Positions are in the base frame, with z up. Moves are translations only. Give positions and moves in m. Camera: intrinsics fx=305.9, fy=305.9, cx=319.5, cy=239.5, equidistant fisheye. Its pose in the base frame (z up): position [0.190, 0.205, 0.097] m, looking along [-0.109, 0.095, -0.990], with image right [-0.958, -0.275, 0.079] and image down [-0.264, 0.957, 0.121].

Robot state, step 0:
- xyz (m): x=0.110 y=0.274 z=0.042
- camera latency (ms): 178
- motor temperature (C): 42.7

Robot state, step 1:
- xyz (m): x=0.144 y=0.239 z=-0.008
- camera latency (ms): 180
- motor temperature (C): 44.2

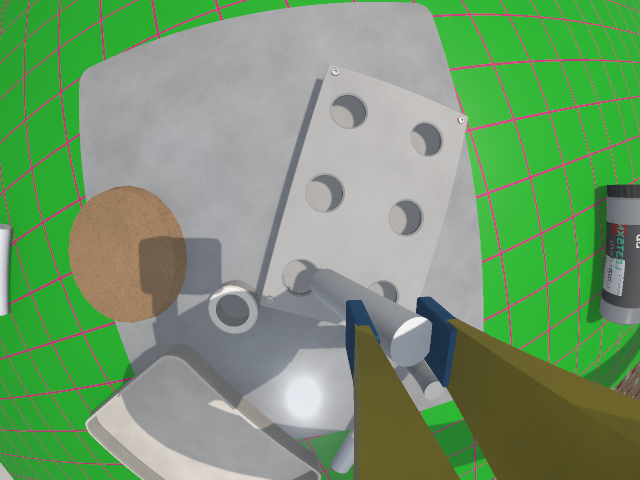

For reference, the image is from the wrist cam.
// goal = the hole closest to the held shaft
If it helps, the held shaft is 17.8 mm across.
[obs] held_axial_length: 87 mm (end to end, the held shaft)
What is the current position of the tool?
x=0.144 y=0.239 z=-0.008
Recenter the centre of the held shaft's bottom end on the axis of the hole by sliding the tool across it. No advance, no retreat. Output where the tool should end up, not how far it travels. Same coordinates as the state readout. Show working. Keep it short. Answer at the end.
Now at x=0.144 y=0.239 z=-0.008
Move by x=0.014 y=0.002 z=0.000
x: 0.144 + 0.014 = 0.158
y: 0.239 + 0.002 = 0.241
z: -0.008 + 0.000 = -0.008
Answer: x=0.158 y=0.241 z=-0.008
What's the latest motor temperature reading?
44.2 C
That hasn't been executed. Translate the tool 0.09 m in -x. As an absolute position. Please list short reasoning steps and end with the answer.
Now at x=0.144 y=0.239 z=-0.008
Move by x=-0.090 y=0.000 z=0.000
x: 0.144 - 0.090 = 0.054
y: 0.239 + 0.000 = 0.239
z: -0.008 + 0.000 = -0.008
Answer: x=0.054 y=0.239 z=-0.008
